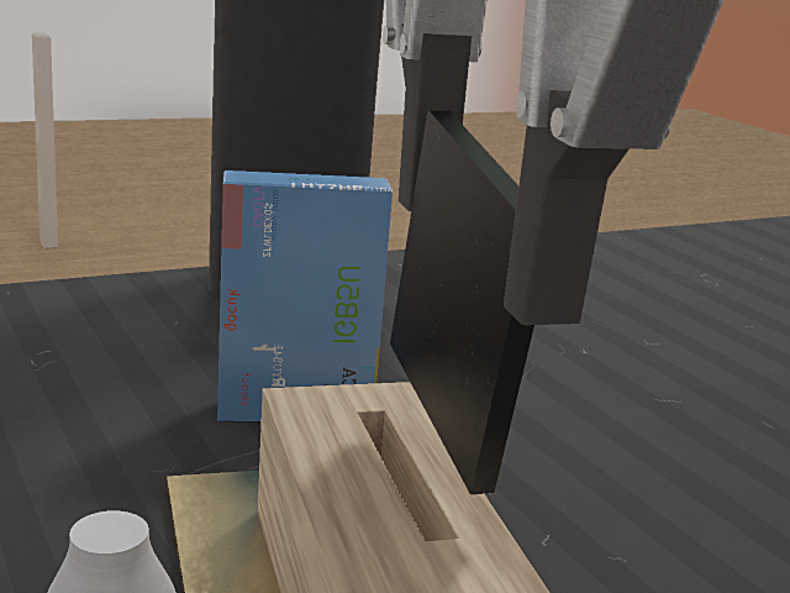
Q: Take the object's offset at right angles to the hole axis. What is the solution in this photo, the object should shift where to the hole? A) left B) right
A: A

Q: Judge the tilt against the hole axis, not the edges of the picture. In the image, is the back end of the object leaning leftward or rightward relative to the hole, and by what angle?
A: Rightward, 4°

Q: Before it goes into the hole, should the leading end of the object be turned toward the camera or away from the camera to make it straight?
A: toward

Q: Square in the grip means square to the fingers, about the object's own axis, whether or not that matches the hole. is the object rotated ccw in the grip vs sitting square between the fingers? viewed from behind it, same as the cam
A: yes

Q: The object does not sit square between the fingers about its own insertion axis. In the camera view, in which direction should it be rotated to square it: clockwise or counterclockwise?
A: Clockwise

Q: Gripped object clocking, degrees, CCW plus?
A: +2°

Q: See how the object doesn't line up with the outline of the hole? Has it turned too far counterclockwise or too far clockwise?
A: counterclockwise

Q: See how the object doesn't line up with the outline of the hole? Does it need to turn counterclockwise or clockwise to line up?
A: clockwise

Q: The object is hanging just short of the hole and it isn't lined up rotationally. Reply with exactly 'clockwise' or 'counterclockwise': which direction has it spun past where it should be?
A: counterclockwise
